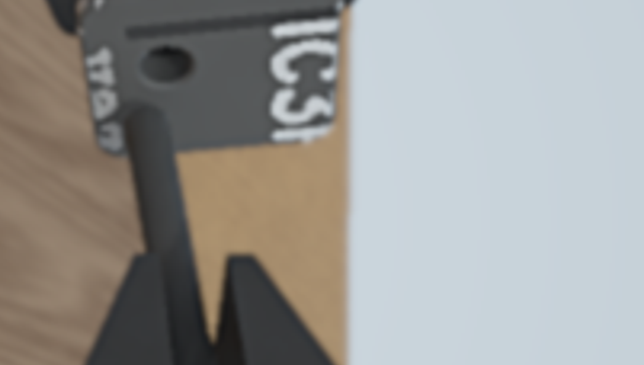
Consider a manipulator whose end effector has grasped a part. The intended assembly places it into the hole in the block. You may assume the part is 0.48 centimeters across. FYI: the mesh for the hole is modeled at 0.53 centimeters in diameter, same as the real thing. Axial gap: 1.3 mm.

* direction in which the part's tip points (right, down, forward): [-0.12, -0.85, 0.51]

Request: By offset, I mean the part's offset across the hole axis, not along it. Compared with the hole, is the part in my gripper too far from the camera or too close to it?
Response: It's too far from the camera.

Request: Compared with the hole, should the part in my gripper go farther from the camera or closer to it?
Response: It should go closer to the camera.
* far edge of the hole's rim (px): [167, 86]
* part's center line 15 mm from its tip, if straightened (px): [153, 232]
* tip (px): [145, 116]
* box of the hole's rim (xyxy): [139, 48, 192, 86]
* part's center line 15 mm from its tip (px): [167, 243]
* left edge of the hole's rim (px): [139, 70]
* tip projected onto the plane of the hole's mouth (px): [144, 107]

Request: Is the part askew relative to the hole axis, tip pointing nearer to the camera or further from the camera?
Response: nearer

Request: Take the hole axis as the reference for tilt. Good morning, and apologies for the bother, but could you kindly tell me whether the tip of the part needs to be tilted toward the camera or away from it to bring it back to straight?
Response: Away
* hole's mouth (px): [166, 67]
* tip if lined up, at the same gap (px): [167, 77]

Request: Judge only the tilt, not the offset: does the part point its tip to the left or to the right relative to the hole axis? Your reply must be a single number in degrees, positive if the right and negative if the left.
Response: -5

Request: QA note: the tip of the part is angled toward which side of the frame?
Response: Left
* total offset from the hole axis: 5.9 mm
